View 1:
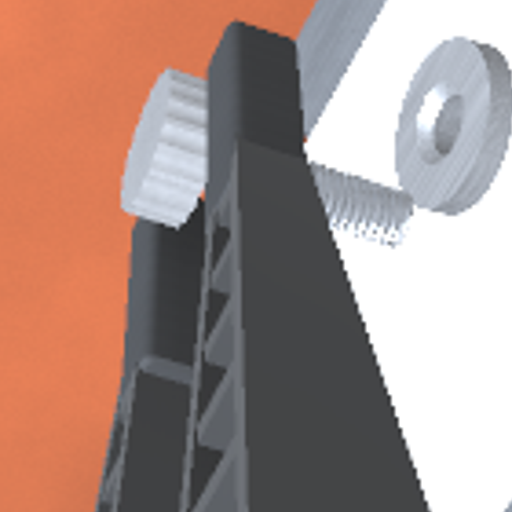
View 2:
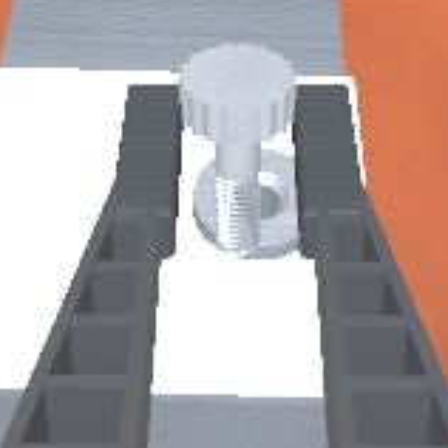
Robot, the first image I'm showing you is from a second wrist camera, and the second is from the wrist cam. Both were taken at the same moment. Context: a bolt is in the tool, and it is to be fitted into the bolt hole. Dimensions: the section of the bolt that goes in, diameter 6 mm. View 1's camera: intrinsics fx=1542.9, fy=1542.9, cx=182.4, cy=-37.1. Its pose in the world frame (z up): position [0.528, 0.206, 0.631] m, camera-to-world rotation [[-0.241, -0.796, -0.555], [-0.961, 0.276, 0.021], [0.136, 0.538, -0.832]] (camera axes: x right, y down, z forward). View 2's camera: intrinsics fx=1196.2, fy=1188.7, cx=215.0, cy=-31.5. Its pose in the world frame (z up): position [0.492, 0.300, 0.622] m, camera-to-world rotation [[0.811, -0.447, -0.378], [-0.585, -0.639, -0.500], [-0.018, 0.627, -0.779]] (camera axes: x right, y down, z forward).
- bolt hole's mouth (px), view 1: (439, 122)
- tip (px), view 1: (401, 220)
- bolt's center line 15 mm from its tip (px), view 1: (260, 175)
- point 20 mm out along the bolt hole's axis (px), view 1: (273, 77)
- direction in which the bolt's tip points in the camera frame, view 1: [0.93, 0.32, 0.16]
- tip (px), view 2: (237, 241)
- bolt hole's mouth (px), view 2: (257, 194)
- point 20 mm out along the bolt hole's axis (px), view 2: (264, 98)
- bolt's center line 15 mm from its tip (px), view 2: (237, 152)
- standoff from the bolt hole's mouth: 0.007 m
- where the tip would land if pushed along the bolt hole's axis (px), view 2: (235, 275)
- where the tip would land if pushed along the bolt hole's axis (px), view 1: (464, 235)
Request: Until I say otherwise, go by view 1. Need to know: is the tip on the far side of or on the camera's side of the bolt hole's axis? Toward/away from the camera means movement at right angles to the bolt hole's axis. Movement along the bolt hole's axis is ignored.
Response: camera's side
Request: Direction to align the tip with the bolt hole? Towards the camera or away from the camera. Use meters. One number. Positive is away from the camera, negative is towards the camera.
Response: 0.010
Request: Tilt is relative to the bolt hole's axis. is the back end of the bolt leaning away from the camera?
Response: yes
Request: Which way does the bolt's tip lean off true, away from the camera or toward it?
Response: Toward
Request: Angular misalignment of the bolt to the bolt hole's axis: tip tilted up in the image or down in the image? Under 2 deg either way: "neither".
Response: down
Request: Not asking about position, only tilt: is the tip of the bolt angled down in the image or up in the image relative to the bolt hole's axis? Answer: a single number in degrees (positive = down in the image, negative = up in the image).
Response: 4
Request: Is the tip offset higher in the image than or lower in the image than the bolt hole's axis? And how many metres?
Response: 0.011 m lower
